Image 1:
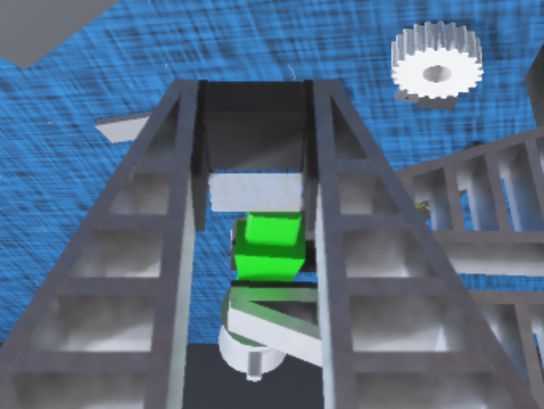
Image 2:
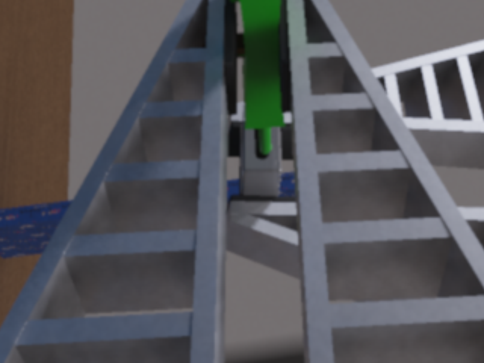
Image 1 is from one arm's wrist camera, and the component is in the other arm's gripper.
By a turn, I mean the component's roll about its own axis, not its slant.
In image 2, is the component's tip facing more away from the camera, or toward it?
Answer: Away
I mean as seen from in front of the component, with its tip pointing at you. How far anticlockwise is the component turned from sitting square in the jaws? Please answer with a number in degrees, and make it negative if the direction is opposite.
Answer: -2
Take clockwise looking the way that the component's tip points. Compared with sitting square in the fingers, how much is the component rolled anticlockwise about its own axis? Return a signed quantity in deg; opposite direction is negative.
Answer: 2
